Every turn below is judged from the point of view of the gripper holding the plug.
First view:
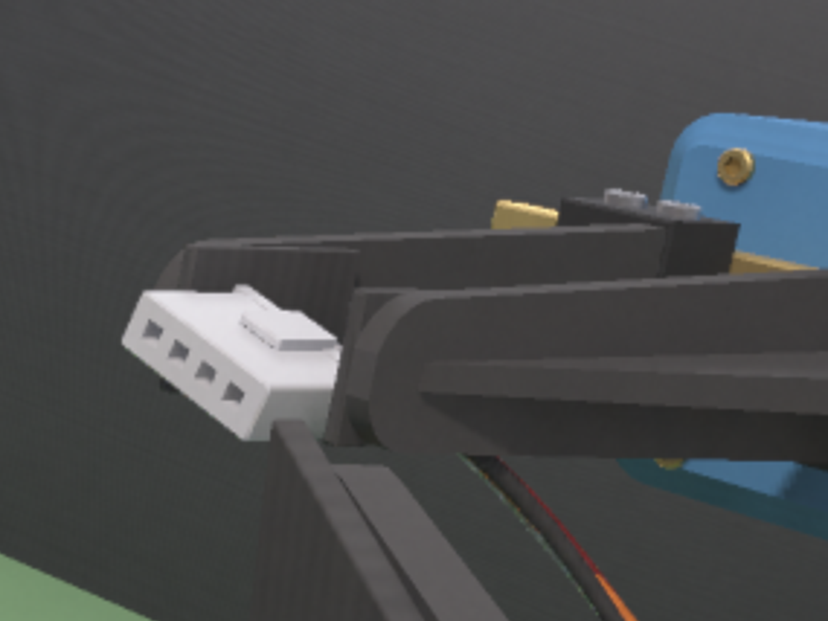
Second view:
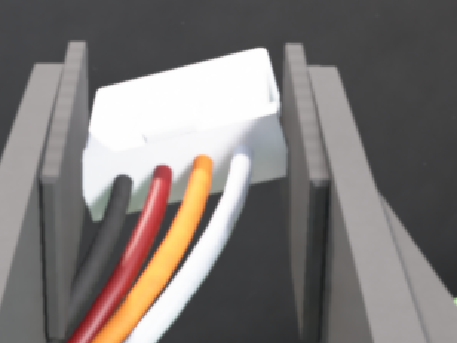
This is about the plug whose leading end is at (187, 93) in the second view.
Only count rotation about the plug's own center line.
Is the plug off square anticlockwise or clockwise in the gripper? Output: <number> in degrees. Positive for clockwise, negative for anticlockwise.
-17
